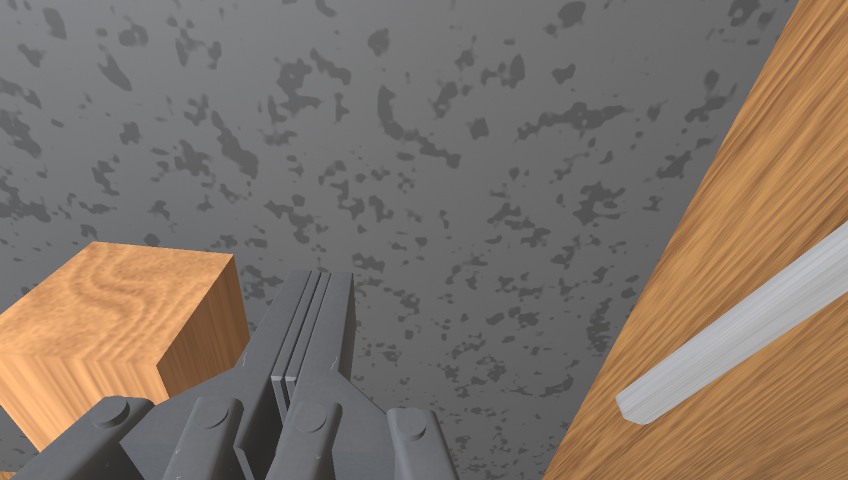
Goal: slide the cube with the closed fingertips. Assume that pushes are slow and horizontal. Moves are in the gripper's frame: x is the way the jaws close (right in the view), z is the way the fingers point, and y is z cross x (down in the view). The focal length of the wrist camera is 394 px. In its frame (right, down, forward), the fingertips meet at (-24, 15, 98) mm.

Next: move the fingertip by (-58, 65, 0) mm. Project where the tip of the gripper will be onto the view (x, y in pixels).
(167, 435)

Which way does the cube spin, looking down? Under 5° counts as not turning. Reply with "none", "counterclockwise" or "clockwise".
clockwise
